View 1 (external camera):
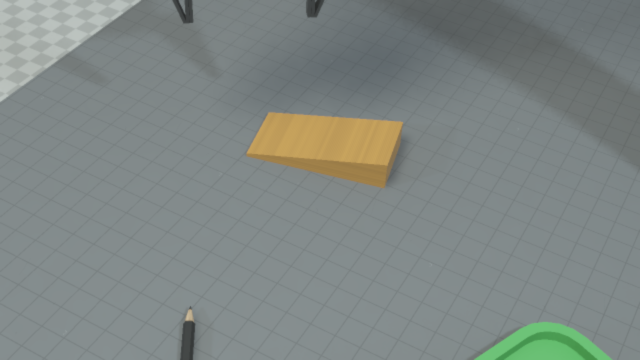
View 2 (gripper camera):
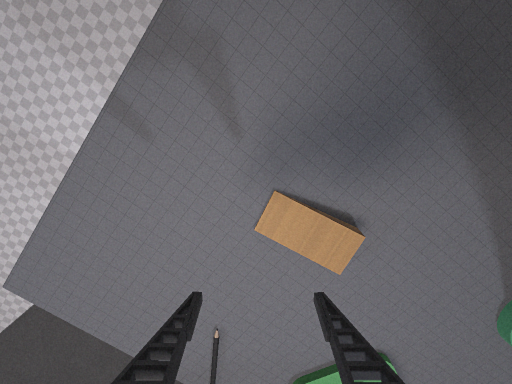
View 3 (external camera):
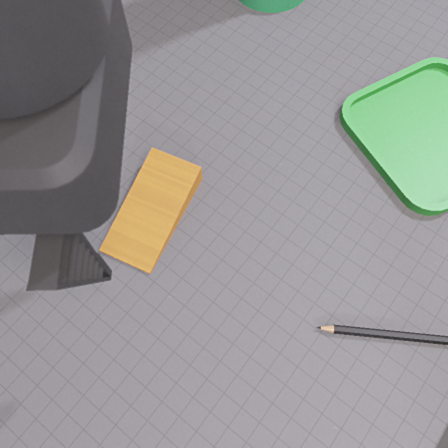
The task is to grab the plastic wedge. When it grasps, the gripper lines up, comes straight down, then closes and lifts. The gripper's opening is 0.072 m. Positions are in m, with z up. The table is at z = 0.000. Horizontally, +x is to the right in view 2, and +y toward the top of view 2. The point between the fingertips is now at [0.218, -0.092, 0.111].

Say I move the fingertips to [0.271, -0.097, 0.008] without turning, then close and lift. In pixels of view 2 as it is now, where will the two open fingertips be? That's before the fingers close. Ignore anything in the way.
[274, 230] and [342, 230]

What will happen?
A finger hits the plastic wedge on the way in.
